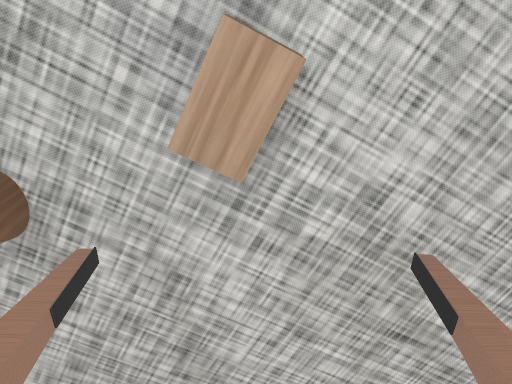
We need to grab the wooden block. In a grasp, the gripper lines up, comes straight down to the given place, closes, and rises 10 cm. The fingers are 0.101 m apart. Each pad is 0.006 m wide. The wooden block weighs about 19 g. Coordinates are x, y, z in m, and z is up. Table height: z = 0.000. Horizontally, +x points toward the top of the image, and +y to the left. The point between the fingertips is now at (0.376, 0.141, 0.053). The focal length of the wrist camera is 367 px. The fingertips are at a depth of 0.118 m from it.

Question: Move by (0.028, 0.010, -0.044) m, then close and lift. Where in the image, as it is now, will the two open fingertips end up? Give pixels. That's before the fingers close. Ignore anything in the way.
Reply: (103, 131) and (357, 136)

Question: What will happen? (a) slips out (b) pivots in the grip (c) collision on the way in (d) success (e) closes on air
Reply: d

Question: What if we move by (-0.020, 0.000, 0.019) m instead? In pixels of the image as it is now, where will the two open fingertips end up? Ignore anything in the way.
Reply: (85, 348) and (423, 354)

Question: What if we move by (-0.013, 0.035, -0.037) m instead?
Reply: (56, 229) and (293, 233)

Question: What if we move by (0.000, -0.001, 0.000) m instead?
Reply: (102, 255) and (416, 260)
